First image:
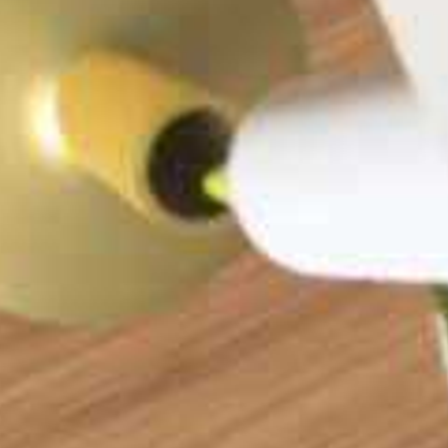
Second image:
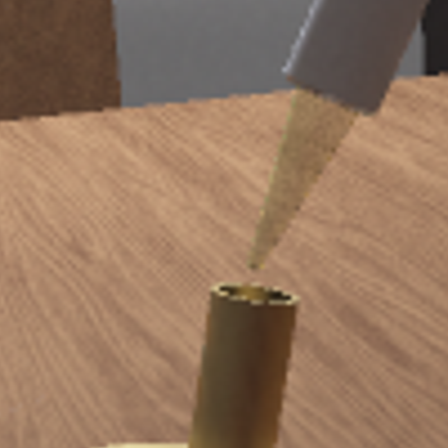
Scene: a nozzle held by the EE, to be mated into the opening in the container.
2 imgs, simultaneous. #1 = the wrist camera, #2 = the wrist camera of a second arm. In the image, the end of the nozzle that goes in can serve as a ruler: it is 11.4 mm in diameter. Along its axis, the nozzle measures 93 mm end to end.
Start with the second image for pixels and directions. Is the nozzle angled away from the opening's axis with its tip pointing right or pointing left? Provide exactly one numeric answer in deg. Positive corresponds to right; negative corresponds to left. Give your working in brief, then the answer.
Tip at [252, 268]
30 mm back along its center line: [325, 104]
If it were straight, that would be at [279, 91]
The difference has a component of 47.8 px right
At about 6.05 px/mm, that's 47.8 / 6.05 = 7.9 mm
Its rear end leans asin(7.9 / 30) = 15° that way, so its tip points left
Final answer: -15

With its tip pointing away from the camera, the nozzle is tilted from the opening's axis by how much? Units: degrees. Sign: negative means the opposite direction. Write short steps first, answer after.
If it were straight, the nozzle would be seen about 80° from end-on
It's seen about 82° from end-on
Its rear end leans 82 - 80 = 2° away from the camera, so its tip points toward the camera
Final answer: -2

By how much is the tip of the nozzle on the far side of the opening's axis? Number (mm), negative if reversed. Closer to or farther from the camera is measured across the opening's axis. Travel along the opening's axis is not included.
-0.1
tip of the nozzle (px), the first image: [216, 183]
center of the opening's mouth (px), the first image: [200, 164]
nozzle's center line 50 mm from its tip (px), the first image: [404, 166]
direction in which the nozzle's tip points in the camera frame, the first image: [-0.25, 0.19, 0.95]
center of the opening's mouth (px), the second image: [255, 293]
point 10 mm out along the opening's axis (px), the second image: [264, 235]
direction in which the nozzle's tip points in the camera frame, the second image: [-0.40, 0.89, 0.20]
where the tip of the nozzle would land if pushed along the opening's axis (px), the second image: [248, 292]
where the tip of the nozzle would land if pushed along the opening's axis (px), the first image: [202, 174]
